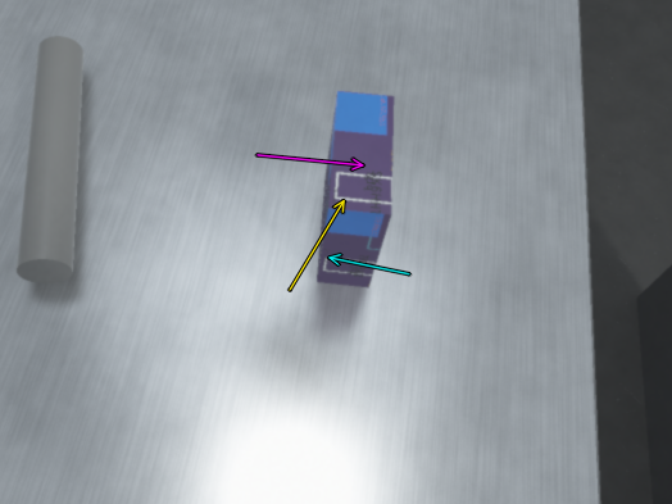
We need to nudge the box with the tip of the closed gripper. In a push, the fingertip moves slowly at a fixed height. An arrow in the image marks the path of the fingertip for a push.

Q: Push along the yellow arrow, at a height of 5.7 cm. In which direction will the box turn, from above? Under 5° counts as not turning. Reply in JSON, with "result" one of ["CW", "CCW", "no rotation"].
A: {"result": "no rotation"}
